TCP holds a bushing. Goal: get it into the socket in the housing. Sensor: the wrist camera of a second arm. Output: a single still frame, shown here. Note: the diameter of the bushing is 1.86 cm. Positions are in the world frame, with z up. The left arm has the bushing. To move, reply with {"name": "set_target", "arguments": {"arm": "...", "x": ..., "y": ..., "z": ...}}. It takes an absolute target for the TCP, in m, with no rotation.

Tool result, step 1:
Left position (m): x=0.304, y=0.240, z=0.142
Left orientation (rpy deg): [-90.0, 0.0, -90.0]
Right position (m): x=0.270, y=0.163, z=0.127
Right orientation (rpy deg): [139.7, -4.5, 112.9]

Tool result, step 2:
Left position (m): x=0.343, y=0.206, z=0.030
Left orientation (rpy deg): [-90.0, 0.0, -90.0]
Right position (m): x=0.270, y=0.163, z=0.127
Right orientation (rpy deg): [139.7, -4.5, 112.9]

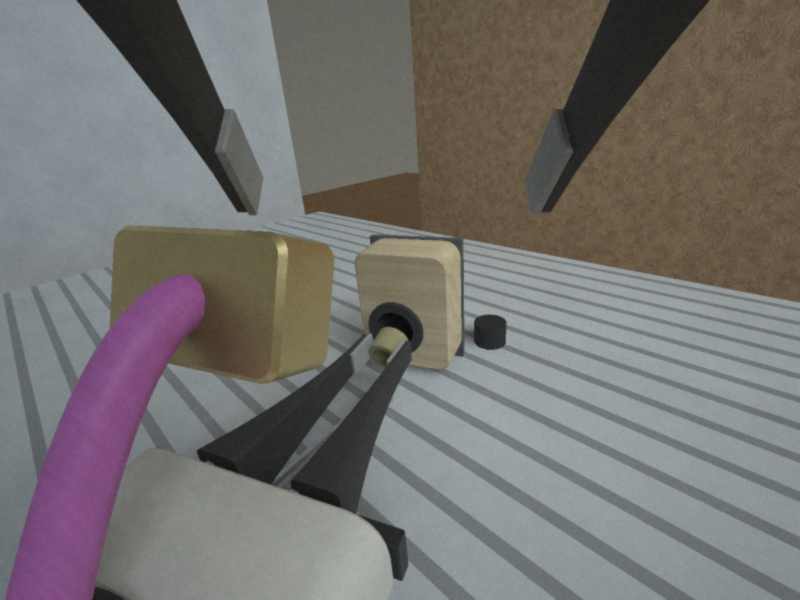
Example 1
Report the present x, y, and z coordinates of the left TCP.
x=0.343, y=0.206, z=0.030
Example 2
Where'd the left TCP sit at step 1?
x=0.304, y=0.240, z=0.142
